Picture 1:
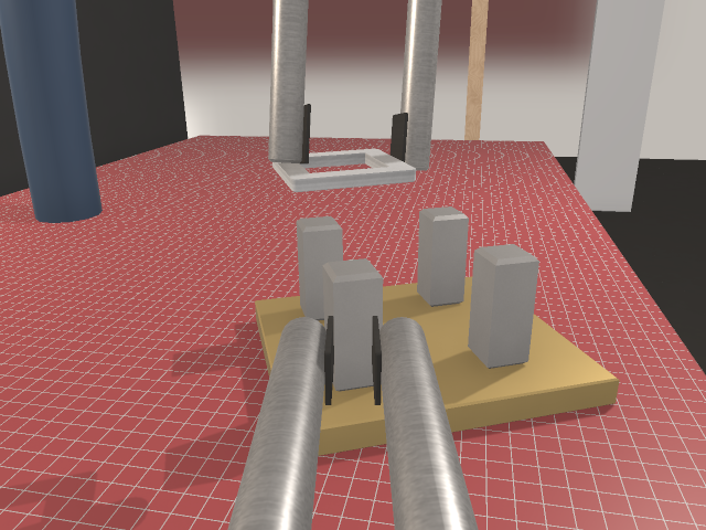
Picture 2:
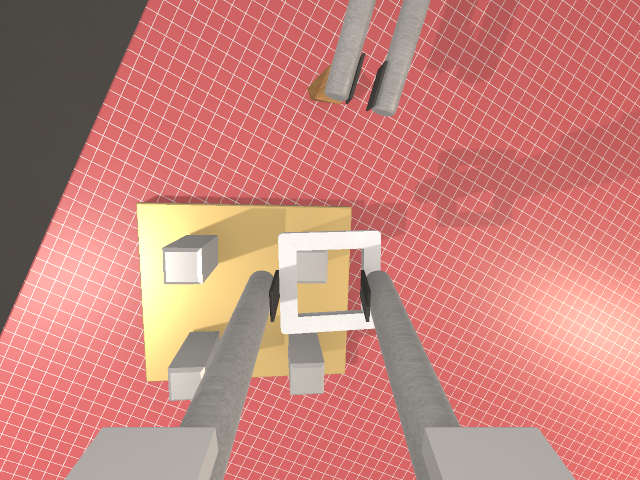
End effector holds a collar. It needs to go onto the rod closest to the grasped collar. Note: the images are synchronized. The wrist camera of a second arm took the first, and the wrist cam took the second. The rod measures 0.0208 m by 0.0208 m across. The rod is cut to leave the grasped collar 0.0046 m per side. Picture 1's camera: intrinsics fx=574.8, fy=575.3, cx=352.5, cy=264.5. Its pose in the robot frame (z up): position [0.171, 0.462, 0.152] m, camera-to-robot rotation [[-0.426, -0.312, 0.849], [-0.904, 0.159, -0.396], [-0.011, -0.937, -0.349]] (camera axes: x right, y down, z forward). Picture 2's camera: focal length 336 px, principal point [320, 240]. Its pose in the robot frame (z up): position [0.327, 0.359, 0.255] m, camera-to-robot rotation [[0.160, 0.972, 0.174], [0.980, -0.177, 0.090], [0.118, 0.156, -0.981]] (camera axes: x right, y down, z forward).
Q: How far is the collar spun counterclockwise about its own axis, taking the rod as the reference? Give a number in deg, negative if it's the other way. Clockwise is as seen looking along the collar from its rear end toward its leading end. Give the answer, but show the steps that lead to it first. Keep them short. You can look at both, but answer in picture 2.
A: Across its leading end, its midline runs from [279, 282] to [377, 278]
Matched to the rod, that would run from [279, 280] to [377, 279]
So it's rolled about 2° counterclockwise
Answer: 2
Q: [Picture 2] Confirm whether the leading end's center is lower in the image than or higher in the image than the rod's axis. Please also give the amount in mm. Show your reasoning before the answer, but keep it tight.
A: Leading end at [329, 280], rod at [310, 266]
Gap along the axis ≈ 40.0 mm
Pushed straight on, it lands at [319, 261]
Its miss has a component of 5.5 px toward the top of the picture
Scale that way ≈ 1.7 px/mm
Offset = 5.5 / 1.7 = 3.2 mm
Answer: 3.2 mm higher
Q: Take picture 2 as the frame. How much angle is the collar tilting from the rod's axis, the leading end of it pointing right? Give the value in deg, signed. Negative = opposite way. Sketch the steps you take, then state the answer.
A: Leading end at [329, 280]
10 mm back along its center line: [332, 286]
If it were straight, that would be at [332, 286]
The difference has a component of 0.3 px right
At about 2.31 px/mm, that's 0.3 / 2.31 = 0.1 mm
Its rear end leans asin(0.1 / 10) = 1° that way, so its leading end points left
Answer: -1
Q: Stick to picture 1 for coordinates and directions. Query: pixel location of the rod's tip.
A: [351, 266]
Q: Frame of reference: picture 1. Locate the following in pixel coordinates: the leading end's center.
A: [340, 173]
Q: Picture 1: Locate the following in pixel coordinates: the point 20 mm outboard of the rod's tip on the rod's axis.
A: [351, 220]
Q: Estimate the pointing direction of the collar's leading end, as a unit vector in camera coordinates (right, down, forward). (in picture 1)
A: [0.02, 0.93, 0.37]
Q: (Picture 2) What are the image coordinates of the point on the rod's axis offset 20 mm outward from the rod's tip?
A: [313, 275]
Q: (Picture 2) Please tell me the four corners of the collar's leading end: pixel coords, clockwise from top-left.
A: [277, 232], [378, 229], [376, 324], [280, 330]
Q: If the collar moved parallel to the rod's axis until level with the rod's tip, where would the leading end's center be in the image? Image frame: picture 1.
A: [341, 270]
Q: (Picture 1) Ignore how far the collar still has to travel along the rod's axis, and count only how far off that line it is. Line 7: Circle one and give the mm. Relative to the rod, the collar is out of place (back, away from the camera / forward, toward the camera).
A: Forward, toward the camera, 4.5 mm
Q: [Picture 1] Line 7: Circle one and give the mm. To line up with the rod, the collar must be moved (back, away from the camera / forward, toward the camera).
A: Back, away from the camera, 4.5 mm
